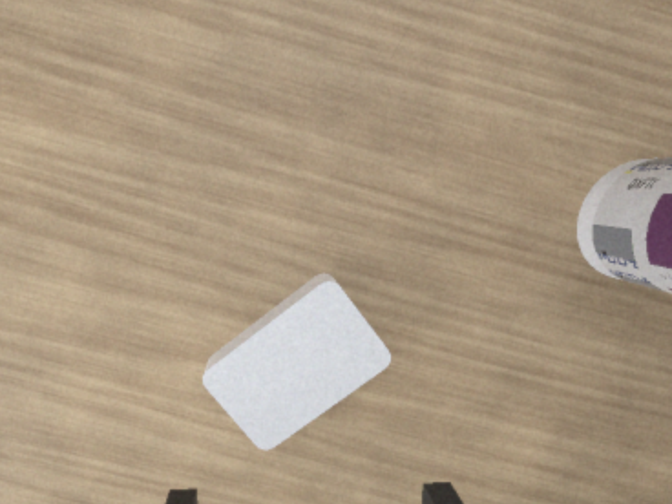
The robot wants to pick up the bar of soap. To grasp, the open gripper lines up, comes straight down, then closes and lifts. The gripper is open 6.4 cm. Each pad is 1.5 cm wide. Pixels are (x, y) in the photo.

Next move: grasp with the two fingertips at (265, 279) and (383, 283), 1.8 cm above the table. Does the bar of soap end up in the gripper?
No.
